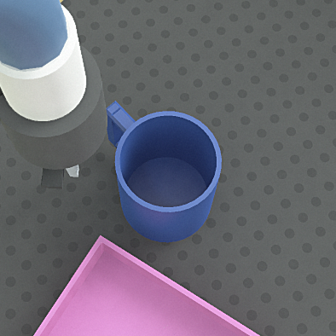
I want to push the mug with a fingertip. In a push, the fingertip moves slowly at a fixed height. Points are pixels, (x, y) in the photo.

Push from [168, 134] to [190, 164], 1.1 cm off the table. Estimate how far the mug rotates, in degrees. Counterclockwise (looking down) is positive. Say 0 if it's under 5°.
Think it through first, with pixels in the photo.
In the photo, it goes mostly down.
The center of mass is at [161, 177]. Projected to the push's height, it's at [161, 188].
The push's line passes right of the center of mass.
Pushing down, right of the center of mass, turns it clockwise.
Answer: -29
